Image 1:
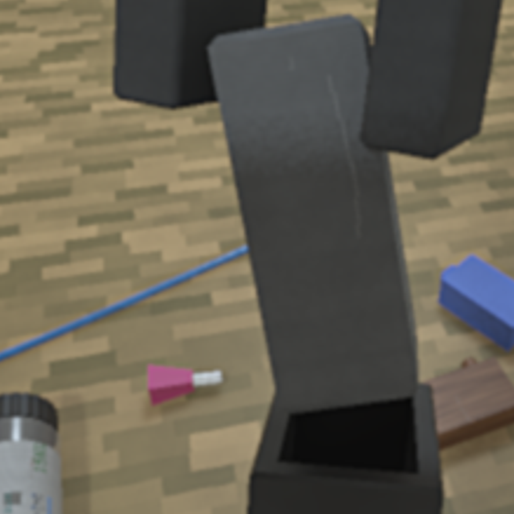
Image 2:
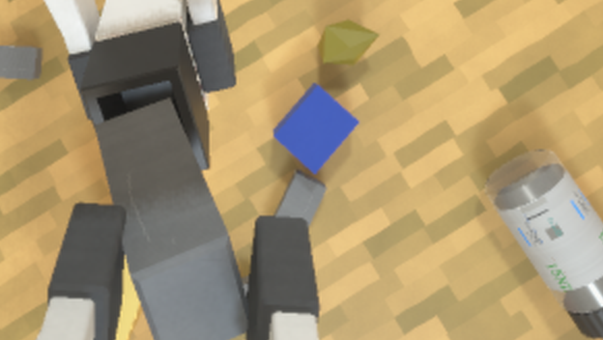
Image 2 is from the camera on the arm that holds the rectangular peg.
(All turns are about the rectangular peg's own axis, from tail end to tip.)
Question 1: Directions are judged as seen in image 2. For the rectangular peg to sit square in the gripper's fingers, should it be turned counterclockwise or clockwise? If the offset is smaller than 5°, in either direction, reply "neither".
clockwise

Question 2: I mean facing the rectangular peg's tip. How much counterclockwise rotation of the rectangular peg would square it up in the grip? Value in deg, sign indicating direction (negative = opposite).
17.3
